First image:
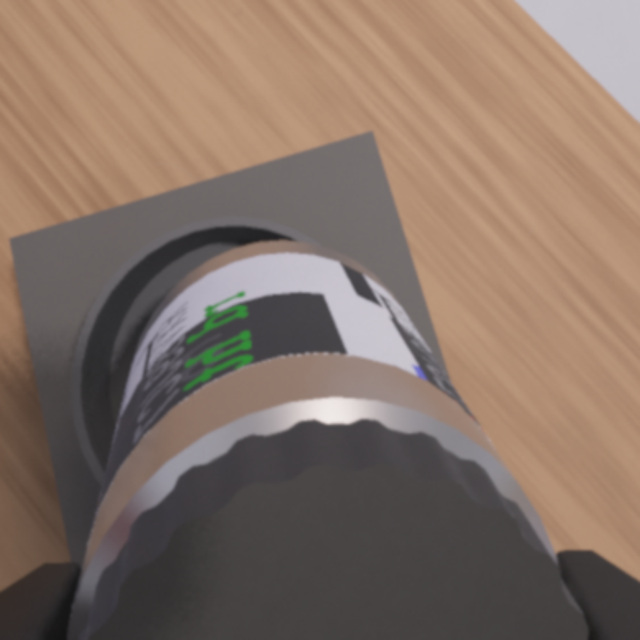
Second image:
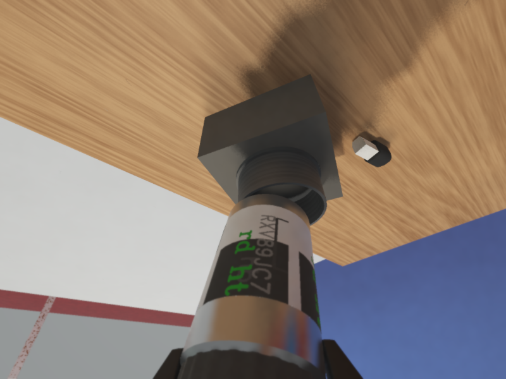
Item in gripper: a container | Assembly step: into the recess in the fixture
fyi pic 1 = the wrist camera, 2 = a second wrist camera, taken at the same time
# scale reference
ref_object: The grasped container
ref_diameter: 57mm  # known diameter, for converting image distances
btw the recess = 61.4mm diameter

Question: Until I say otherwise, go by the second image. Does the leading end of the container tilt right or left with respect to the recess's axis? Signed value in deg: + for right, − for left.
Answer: 7
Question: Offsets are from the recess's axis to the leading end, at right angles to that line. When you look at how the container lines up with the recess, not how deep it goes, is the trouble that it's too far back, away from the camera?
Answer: No
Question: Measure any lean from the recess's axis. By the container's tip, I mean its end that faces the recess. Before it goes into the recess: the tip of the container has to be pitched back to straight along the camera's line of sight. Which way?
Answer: Toward the lens
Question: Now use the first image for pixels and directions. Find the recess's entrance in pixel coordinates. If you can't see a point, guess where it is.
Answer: x=228, y=374
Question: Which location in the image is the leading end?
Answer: x=277, y=382
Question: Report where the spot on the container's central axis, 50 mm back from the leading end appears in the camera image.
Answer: x=297, y=497
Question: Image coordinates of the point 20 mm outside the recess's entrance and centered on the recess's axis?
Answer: x=218, y=375
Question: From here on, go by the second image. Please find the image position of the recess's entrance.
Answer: x=281, y=211
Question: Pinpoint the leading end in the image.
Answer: x=268, y=225
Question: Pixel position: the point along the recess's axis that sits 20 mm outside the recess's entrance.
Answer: x=284, y=236
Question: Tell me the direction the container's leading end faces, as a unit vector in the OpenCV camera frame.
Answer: [0.13, -0.54, 0.83]
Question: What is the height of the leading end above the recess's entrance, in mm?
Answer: 11.9 mm
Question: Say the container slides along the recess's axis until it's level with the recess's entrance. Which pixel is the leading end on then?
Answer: x=267, y=211
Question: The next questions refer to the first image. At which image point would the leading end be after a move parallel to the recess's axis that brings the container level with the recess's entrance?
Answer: x=280, y=381
